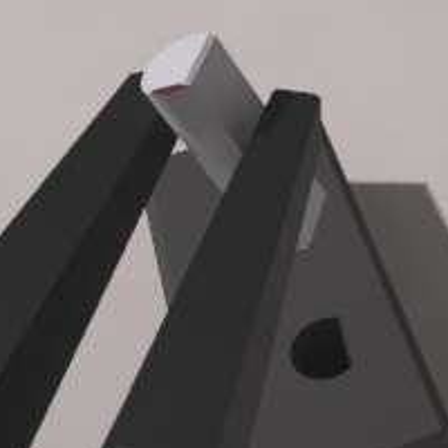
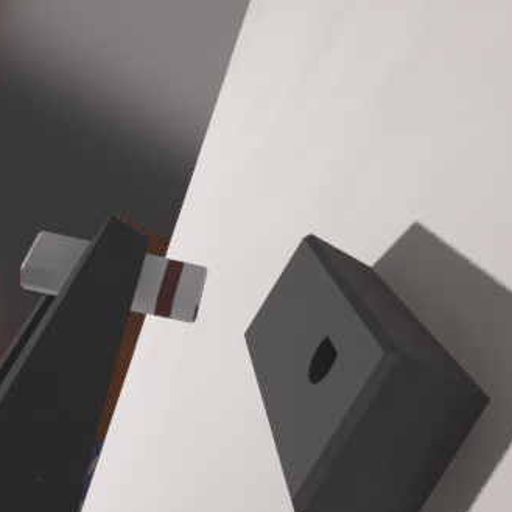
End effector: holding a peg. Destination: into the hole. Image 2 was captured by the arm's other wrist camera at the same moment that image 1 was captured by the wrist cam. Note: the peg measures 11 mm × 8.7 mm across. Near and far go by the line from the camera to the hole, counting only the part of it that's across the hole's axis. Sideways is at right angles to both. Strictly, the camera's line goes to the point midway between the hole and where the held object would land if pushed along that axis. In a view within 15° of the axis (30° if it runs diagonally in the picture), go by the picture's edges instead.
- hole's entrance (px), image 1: [326, 347]
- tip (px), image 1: [300, 224]
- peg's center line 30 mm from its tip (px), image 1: [189, 73]
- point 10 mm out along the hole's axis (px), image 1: [318, 307]
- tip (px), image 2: [202, 295]
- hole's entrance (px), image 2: [324, 357]
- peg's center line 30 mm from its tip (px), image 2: [42, 261]
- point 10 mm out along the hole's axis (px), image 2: [282, 336]
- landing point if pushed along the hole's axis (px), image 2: [323, 356]
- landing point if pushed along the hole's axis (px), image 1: [325, 344]
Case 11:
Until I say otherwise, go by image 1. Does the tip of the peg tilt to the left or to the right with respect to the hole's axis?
right
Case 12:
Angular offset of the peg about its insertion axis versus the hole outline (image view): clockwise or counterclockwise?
clockwise
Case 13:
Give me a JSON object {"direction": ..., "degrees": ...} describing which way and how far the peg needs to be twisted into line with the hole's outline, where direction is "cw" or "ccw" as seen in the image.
{"direction": "ccw", "degrees": 30}
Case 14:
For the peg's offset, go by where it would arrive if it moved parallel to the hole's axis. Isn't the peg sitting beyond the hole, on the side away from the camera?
Yes
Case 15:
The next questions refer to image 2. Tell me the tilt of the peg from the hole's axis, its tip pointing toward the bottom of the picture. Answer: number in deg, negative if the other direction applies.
-14
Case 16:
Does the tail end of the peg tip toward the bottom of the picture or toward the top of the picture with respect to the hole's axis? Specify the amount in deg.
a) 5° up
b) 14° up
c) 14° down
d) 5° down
c
